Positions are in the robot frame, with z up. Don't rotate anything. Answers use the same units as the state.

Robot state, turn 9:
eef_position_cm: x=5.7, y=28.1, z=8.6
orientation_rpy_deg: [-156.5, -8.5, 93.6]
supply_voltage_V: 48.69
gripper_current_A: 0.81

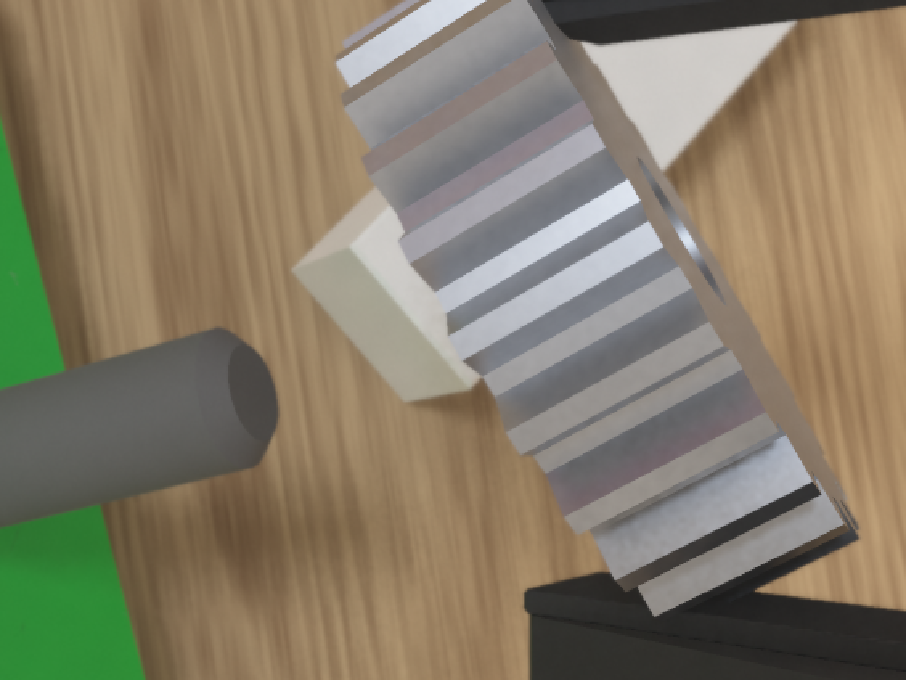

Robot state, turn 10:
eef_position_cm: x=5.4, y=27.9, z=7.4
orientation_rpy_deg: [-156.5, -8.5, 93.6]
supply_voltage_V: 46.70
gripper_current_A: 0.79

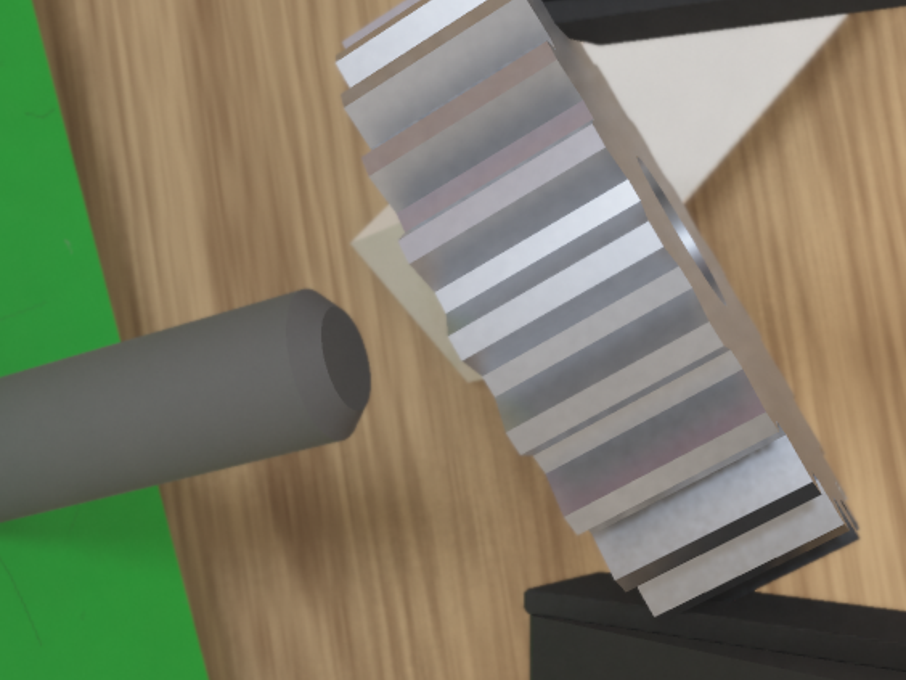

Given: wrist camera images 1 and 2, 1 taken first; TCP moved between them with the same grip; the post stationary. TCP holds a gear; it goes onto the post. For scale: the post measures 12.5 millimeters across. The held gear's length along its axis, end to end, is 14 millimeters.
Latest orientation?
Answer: [-156.5, -8.5, 93.6]

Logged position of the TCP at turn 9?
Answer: x=5.7, y=28.1, z=8.6
